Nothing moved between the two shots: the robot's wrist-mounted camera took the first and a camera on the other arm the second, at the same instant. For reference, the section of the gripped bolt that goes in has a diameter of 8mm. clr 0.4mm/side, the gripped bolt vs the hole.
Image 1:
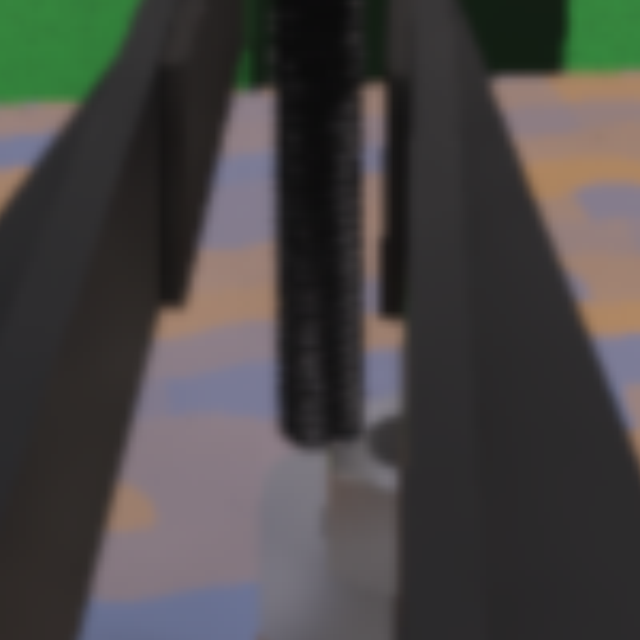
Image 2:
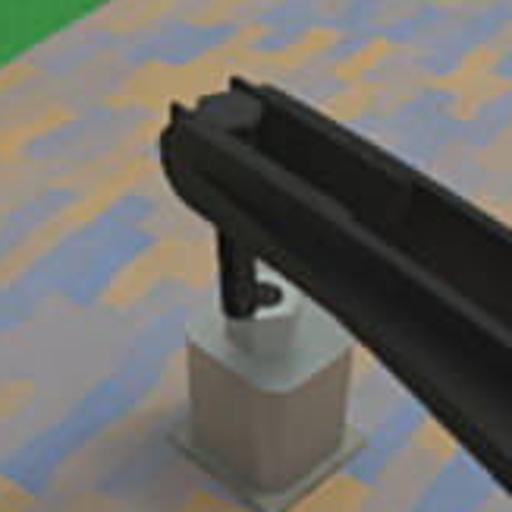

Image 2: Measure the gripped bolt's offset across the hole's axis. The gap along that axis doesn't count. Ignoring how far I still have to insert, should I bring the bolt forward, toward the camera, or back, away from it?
I should bring it back.

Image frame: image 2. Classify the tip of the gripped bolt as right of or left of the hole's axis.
left

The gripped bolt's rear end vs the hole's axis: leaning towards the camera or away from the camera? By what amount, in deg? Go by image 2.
0°

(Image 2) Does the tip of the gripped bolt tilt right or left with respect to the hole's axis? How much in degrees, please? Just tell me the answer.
3° right

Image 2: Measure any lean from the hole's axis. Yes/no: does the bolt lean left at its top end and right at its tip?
yes

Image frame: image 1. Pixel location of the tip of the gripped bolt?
(321, 429)

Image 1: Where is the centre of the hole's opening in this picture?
(412, 441)

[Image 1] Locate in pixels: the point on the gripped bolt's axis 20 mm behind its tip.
(319, 218)

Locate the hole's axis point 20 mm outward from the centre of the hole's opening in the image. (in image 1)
(420, 238)

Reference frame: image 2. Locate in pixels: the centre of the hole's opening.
(263, 294)

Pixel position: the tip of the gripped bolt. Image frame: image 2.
(239, 308)

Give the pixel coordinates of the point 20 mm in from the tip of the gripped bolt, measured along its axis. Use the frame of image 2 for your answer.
(235, 233)

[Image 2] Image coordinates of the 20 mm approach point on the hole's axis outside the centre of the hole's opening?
(265, 221)

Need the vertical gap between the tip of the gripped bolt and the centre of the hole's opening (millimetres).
1.7

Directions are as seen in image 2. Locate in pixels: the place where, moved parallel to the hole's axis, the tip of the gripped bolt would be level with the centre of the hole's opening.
(239, 314)

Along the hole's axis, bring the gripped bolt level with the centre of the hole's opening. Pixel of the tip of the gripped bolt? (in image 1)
(320, 446)
